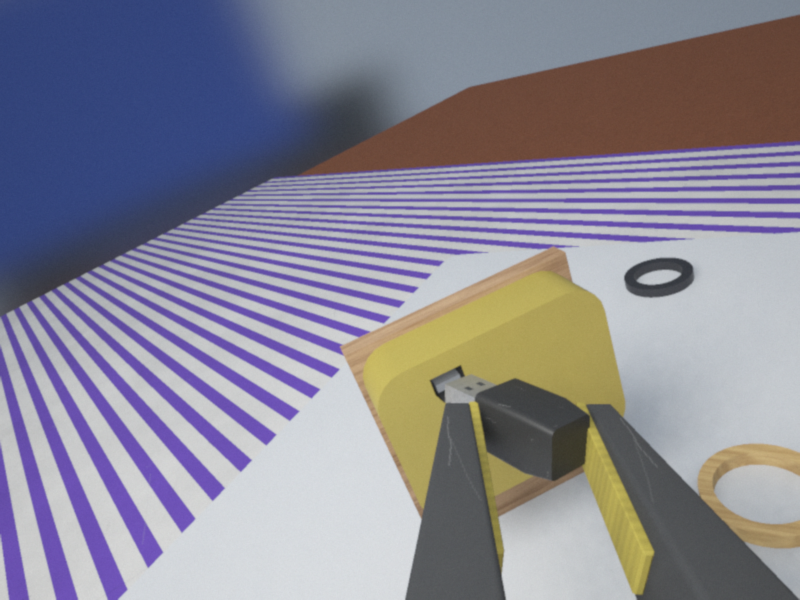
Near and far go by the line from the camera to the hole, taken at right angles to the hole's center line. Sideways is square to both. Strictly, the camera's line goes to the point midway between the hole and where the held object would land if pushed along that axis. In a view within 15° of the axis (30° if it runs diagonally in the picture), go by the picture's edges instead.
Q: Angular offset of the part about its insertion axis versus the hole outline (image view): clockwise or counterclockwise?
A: clockwise

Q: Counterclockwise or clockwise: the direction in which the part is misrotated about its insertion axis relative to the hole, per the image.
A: clockwise

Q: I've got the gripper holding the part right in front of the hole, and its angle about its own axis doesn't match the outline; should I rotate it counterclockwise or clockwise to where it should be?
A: Rotate it 20° counterclockwise.

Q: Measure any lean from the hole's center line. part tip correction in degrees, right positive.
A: 20

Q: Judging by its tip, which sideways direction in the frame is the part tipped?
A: Left

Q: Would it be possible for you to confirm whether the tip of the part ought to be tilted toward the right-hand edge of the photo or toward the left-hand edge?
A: It ought to be tilted toward the right-hand edge.

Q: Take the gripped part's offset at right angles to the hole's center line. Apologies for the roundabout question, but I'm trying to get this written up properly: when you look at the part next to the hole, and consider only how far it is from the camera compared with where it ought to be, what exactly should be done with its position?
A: Move it farther from the camera

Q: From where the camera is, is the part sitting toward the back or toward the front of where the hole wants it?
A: front
